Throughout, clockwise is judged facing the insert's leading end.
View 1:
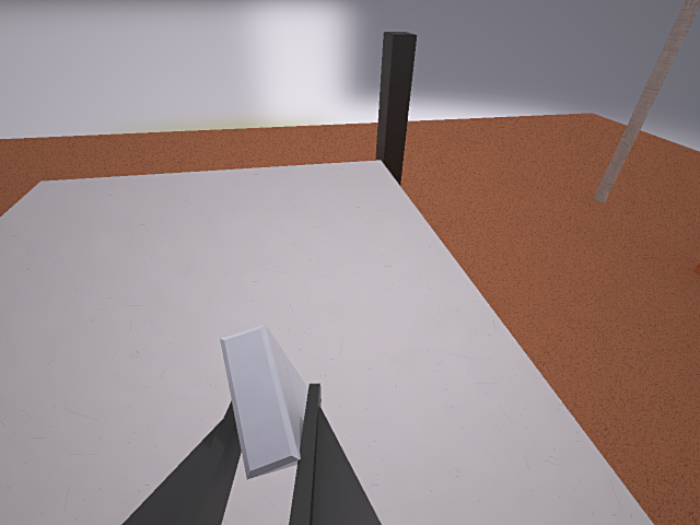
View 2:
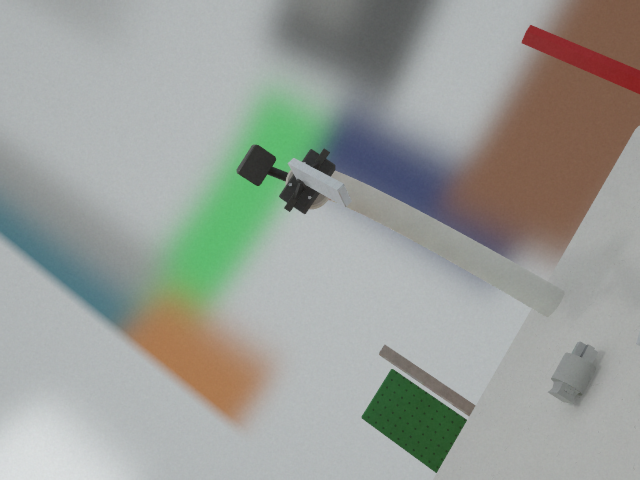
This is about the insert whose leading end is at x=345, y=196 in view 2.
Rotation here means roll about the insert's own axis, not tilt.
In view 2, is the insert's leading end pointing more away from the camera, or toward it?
Toward
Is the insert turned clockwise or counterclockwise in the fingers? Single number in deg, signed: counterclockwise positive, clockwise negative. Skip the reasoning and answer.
-18
